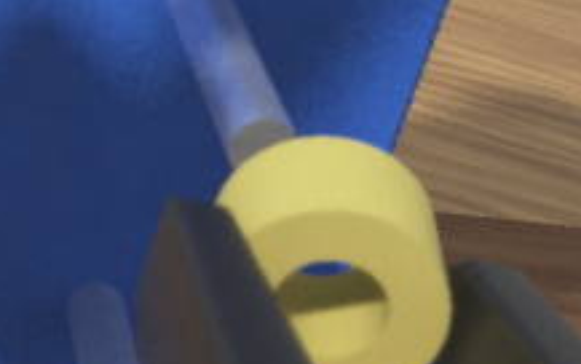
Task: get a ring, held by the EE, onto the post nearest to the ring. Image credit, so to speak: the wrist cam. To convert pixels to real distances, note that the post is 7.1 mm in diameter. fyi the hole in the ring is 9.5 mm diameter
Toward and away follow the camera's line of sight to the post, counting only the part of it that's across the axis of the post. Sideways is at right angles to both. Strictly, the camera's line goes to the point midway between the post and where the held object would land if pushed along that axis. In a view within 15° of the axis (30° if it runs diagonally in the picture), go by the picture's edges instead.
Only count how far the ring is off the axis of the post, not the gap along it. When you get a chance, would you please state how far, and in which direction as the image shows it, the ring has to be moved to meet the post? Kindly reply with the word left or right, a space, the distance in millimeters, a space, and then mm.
left 1.9 mm

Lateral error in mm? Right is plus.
1.9 mm

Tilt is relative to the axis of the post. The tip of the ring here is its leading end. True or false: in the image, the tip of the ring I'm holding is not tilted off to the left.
True

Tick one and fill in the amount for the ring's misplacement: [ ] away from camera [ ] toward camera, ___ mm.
Toward camera, 2.6 mm

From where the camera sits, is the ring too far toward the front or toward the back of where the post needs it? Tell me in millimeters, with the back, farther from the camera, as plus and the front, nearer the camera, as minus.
-2.6 mm
